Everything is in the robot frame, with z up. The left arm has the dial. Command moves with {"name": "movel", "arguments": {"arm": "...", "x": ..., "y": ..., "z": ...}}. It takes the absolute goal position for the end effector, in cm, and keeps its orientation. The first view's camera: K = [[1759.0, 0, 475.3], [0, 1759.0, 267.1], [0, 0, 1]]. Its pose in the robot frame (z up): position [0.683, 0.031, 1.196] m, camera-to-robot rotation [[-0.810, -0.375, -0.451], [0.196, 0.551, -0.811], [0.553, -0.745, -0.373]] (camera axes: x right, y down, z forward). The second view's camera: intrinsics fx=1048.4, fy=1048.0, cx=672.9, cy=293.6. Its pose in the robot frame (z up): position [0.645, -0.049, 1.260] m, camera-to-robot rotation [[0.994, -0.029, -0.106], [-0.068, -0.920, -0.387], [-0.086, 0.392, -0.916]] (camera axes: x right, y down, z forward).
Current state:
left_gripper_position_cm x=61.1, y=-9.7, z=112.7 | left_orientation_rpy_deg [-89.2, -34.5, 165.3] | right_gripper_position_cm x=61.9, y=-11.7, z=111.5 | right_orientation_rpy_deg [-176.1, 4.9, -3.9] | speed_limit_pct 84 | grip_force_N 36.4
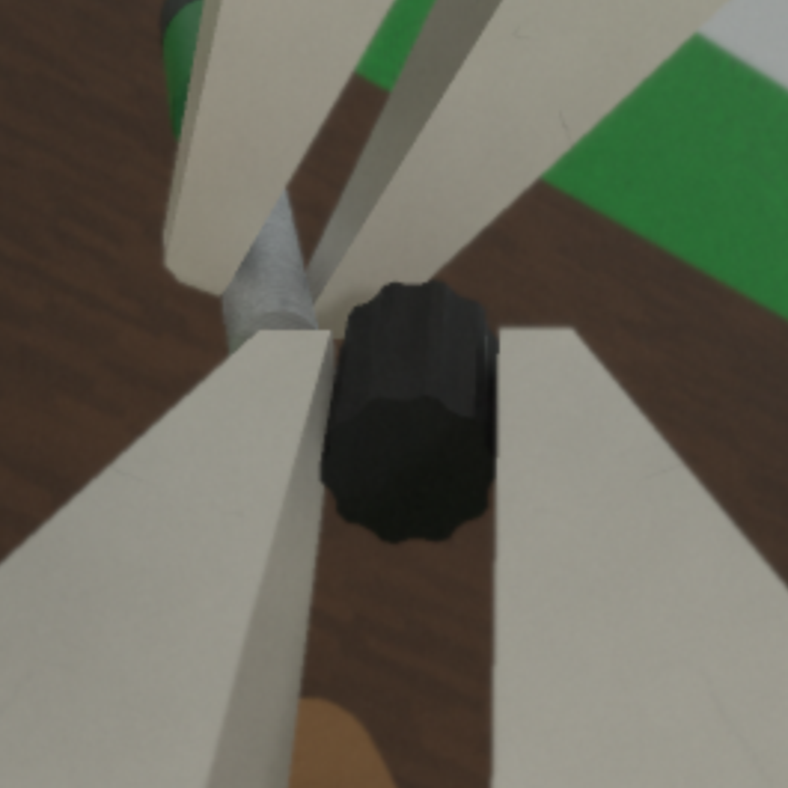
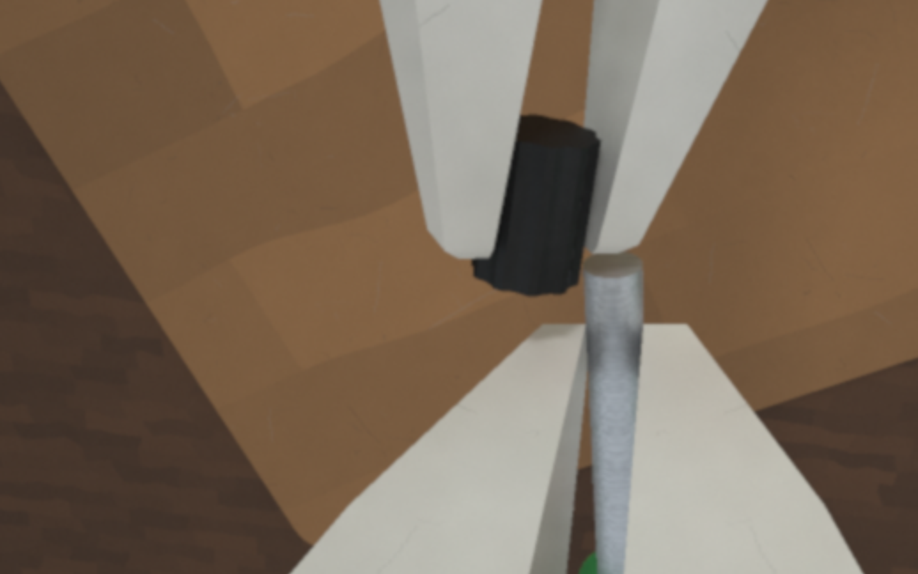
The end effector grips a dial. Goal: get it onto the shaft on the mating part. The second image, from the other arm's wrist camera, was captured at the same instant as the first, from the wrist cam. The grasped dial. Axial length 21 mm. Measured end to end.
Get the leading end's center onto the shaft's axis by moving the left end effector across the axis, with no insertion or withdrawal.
{"name": "movel", "arguments": {"arm": "left", "x": 62.2, "y": -9.7, "z": 112.0}}

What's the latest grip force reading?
36.4 N
